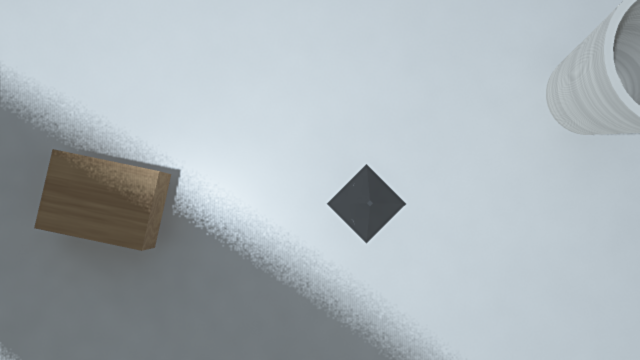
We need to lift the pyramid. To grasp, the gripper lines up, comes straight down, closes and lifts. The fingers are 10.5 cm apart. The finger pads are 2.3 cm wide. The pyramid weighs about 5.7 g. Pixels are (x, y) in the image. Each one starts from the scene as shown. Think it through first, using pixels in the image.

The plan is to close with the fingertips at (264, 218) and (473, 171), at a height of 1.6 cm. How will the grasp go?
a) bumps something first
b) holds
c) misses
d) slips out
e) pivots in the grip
Way in: clear.
The fingers overlap it by 0.5 cm from their tips.
They meet a corner or a slope.
That's too steep for friction to hold.
Answer: d

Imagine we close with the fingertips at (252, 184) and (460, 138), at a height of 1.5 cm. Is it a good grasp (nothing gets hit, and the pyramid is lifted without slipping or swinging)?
Way in: clear.
Between the pads: nothing. They close 0.4 cm to the side of it.
Answer: No
